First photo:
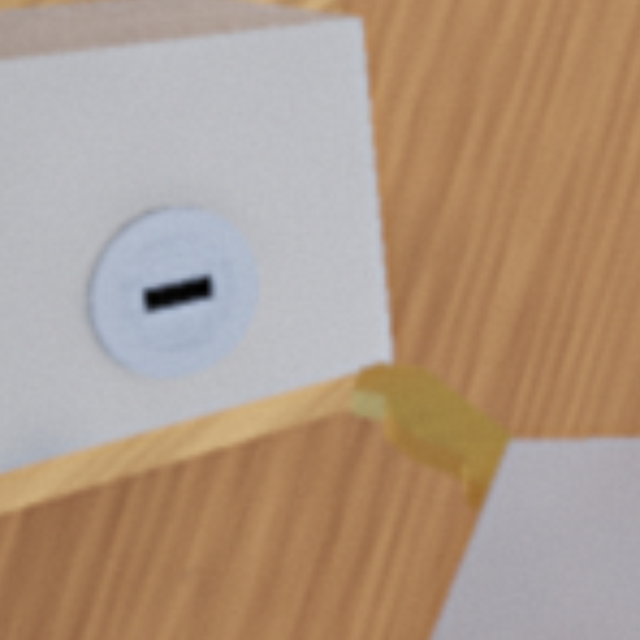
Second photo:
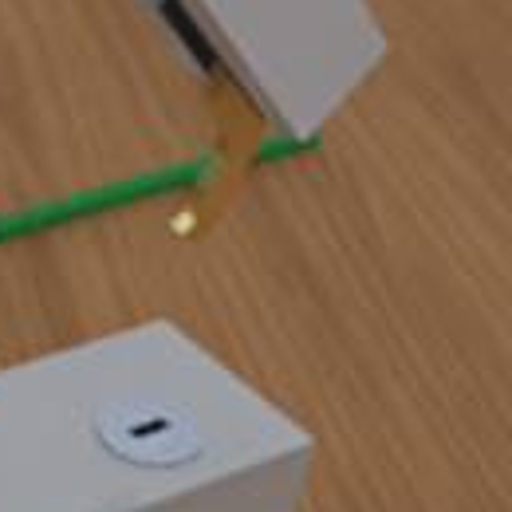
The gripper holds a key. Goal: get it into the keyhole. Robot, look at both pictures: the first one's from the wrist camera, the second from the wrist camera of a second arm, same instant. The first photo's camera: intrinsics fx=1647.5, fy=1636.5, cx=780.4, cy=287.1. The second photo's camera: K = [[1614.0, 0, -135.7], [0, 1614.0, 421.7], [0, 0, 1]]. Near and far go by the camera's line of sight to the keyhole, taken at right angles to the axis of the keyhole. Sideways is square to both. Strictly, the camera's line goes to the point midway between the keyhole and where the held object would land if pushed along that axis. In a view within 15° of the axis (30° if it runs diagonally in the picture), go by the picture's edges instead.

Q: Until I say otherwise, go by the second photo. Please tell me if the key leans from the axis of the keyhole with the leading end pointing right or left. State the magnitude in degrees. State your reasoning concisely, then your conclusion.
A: Leading end at [187, 237]
20 mm back along its center line: [232, 148]
If it were straight, that would be at [211, 132]
The difference has a component of 24.5 px right
At about 6.25 px/mm, that's 24.5 / 6.25 = 3.9 mm
Its back end leans asin(3.9 / 20) = 11° that way, so its leading end points left
=> 11° left

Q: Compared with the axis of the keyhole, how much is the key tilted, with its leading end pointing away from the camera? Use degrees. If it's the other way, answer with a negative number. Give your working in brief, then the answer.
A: If it were straight, the key would be seen about 60° from end-on
It's seen about 52° from end-on
Its back end leans 60 - 52 = 8° closer to the camera, so its leading end points farther from the camera
=> 8
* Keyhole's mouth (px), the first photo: [178, 293]
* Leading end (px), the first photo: [369, 376]
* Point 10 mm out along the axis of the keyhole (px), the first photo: [220, 311]
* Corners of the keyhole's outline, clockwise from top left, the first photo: [141, 289], [211, 273], [214, 298], [145, 314]
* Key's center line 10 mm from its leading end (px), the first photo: [430, 424]
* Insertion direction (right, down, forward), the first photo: [-0.71, -0.19, 0.68]
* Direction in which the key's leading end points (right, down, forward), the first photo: [-0.71, -0.42, 0.57]
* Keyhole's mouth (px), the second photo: [149, 428]
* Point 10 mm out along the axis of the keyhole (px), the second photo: [159, 386]
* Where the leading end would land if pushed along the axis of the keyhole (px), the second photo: [144, 428]
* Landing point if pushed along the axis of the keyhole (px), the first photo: [171, 292]

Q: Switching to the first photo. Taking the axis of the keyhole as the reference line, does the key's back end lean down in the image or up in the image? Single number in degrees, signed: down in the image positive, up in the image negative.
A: 11
